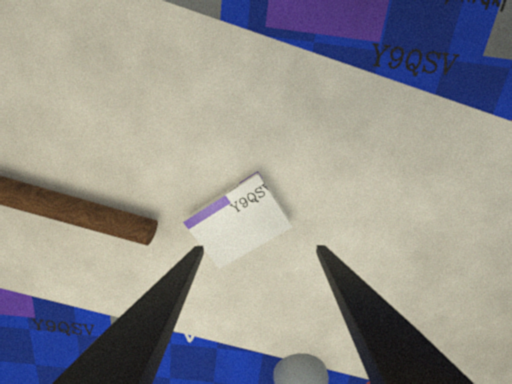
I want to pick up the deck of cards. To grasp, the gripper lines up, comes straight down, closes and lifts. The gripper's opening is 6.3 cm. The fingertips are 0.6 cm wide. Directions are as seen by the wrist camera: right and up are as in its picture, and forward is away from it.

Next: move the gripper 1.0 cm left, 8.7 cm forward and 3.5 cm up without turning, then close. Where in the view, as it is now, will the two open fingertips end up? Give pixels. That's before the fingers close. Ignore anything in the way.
(212, 189) and (281, 188)

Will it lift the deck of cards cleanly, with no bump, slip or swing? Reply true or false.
false

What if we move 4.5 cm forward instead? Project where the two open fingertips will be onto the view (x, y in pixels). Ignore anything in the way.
(216, 235) and (301, 234)

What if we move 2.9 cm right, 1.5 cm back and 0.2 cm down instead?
(255, 259) and (382, 259)

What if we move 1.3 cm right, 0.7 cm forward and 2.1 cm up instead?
(228, 211) and (335, 210)

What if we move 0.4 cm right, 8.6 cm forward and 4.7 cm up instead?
(227, 175) and (296, 175)

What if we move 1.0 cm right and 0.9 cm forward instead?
(223, 245) and (328, 245)

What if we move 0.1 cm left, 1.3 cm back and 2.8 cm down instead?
(196, 309) and (320, 309)

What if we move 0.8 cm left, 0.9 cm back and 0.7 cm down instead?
(184, 266) and (305, 265)
